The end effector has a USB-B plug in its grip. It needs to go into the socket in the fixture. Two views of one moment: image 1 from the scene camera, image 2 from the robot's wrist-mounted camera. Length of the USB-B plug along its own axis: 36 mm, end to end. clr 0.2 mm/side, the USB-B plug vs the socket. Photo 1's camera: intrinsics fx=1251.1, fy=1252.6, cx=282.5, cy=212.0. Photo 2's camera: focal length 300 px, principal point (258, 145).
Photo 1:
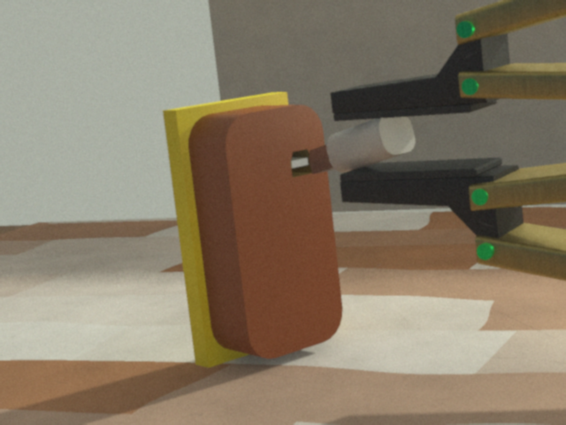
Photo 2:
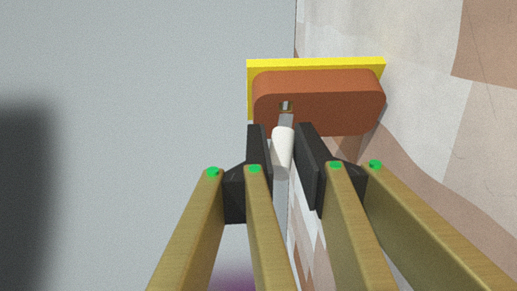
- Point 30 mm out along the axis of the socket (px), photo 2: (292, 148)
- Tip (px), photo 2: (285, 118)
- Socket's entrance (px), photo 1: (301, 162)
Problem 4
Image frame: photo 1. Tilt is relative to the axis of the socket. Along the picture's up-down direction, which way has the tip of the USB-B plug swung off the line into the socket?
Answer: Downward
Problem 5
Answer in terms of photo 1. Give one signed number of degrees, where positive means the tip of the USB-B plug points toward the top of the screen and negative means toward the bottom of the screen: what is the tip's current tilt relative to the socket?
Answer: -13
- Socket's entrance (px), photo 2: (285, 106)
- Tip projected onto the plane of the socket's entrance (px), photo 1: (300, 160)
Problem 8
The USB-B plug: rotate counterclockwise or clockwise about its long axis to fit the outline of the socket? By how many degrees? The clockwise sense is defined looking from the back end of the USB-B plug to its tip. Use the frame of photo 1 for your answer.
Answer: 0°
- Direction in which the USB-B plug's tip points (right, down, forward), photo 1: [-0.58, 0.18, 0.80]
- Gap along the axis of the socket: 8.8 mm
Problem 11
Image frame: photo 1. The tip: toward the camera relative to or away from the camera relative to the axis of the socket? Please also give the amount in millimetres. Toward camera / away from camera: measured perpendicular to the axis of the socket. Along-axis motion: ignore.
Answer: Toward, 0.3 mm
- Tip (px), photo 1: (319, 160)
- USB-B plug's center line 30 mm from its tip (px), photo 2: (279, 162)
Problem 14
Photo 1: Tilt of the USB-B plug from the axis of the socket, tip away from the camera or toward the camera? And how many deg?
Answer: Away, 2°
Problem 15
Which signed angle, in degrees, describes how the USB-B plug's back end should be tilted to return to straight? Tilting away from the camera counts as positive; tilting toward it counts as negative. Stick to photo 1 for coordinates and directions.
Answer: +2°
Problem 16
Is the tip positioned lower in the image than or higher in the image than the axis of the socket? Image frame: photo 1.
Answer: Higher
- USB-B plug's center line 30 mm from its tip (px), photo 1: (382, 138)
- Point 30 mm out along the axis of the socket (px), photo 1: (366, 165)
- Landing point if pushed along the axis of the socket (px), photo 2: (284, 106)
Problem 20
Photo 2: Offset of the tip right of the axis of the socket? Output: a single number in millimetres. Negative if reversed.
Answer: -0.9
